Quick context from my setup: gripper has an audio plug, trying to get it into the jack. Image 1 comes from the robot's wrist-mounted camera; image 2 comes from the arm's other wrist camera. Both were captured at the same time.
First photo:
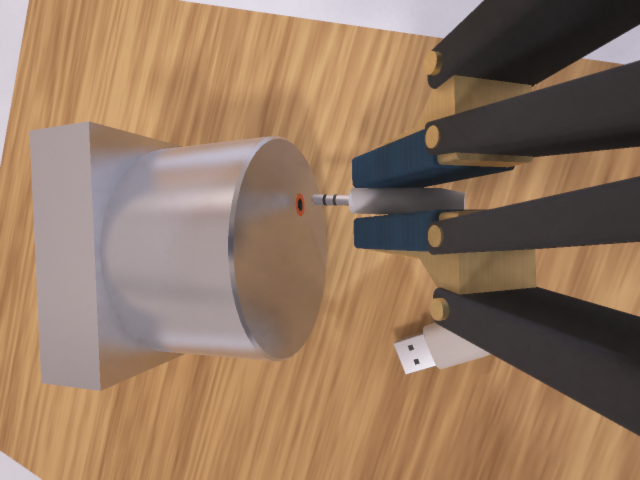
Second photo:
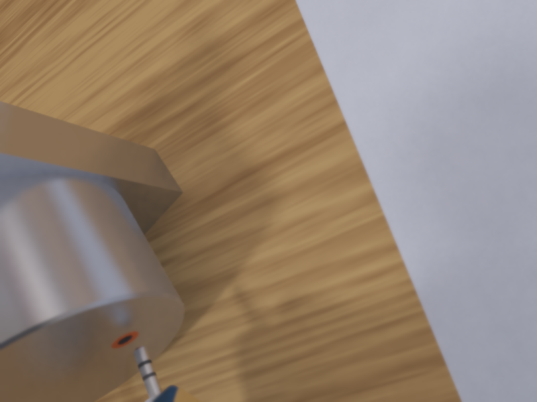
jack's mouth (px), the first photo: (300, 204)
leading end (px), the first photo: (313, 199)
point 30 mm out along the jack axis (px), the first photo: (391, 199)
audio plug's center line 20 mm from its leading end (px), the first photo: (371, 200)
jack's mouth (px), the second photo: (125, 339)
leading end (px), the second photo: (139, 348)
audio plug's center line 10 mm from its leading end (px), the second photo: (151, 383)
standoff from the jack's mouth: 4.0 mm
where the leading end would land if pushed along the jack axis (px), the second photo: (132, 335)
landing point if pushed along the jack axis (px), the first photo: (301, 200)
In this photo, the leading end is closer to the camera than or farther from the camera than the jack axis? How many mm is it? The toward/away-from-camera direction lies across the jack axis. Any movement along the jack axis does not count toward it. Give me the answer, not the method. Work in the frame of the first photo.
1.6 mm farther
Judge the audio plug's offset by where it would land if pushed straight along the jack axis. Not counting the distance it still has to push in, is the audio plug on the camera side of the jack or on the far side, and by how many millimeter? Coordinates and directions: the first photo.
On the far side, 1.6 mm.
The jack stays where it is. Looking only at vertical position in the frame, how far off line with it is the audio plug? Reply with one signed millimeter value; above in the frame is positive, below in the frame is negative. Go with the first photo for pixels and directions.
+1.5 mm
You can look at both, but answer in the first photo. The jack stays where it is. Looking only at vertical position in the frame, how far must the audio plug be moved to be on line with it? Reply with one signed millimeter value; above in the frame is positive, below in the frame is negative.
-1.5 mm
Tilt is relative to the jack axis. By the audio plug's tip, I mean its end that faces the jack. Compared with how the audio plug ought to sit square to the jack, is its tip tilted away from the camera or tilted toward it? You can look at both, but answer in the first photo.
Away from the camera
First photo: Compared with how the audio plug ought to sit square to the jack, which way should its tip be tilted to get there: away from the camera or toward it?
Toward it
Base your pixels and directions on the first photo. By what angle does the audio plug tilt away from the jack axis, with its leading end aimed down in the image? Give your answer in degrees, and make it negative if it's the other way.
-4
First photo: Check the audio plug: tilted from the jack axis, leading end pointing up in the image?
yes
